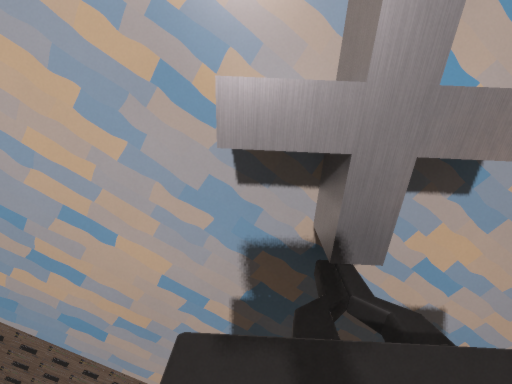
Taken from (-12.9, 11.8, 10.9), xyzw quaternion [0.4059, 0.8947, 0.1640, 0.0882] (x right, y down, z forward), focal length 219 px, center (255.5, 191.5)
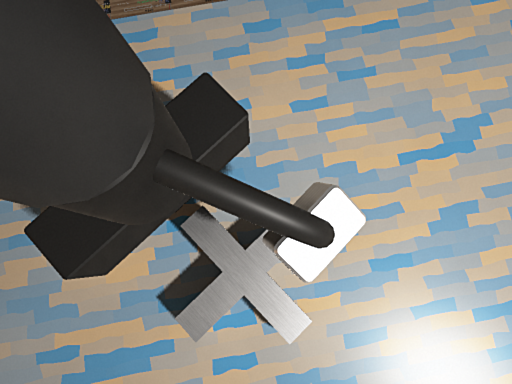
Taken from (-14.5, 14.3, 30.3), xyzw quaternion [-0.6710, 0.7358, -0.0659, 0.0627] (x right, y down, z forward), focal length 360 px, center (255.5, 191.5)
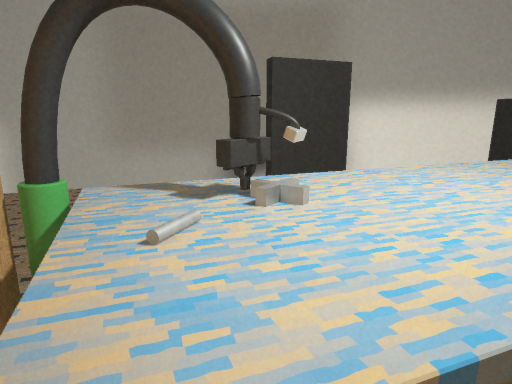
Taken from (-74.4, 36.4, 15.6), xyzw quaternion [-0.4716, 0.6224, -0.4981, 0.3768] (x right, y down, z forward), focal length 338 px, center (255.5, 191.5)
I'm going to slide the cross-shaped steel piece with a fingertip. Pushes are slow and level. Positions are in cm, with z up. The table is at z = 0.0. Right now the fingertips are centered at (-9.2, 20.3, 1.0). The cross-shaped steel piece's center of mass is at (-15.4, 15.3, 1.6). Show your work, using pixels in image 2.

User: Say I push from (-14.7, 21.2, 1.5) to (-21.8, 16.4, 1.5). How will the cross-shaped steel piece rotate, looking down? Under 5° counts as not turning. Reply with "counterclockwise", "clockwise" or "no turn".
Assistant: Center of mass: (245, 271)
Path: (170, 269) to (239, 360)
Looking along the push, its line passes 4.4 cm right of the center of mass.
Pushing on the right turns it counterclockwise.
Answer: counterclockwise
